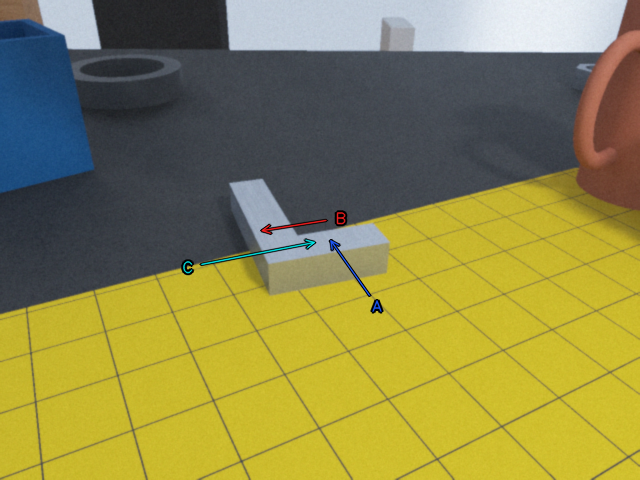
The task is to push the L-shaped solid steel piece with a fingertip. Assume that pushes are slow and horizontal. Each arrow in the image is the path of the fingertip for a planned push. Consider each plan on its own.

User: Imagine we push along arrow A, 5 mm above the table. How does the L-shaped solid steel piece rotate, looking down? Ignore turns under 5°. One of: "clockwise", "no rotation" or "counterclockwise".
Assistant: counterclockwise

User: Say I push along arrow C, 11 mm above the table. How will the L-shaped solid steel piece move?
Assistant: It slides, and turns counterclockwise by about 25° (seen from above).
